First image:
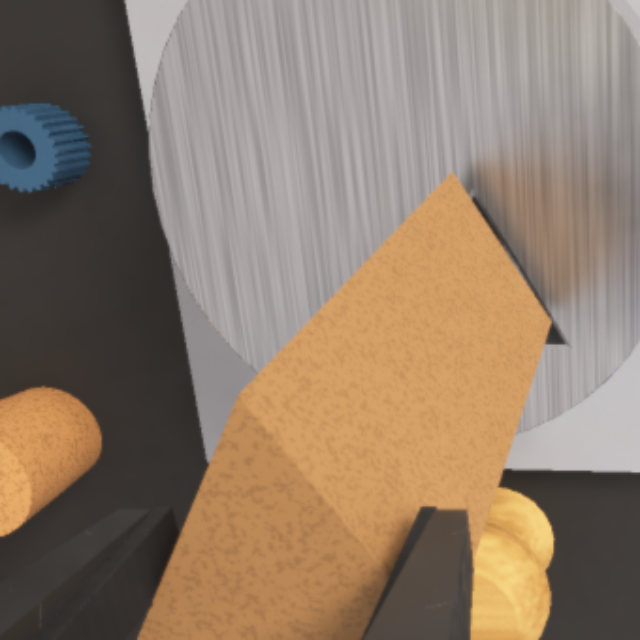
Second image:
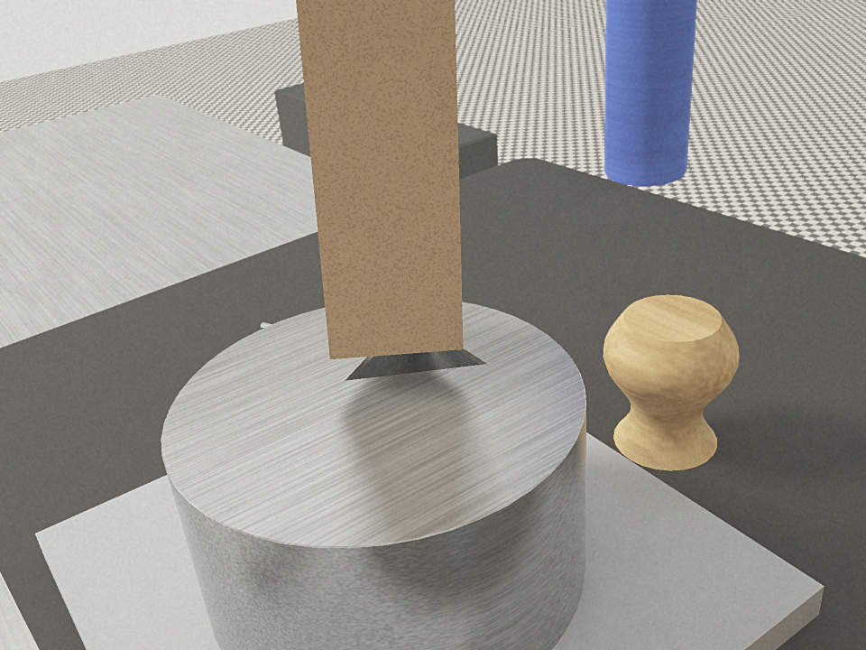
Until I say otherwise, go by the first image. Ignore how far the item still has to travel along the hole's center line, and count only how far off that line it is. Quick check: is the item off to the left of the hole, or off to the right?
It's off to the left.
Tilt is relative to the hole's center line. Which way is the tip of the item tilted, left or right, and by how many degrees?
Left, 2 degrees
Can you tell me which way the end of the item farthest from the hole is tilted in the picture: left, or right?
Right
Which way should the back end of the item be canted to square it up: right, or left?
It should be canted left.
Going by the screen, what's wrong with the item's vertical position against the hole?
It's high
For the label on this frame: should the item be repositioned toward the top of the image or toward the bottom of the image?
Bottom
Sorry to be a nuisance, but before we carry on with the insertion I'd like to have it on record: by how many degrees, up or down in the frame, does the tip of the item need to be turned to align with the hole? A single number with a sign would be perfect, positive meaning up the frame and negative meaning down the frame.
-5°
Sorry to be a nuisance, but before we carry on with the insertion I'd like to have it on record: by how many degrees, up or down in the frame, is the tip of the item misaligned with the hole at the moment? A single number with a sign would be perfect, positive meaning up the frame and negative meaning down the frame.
+5°
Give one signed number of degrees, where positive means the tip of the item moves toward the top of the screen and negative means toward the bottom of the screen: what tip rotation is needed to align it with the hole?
-5
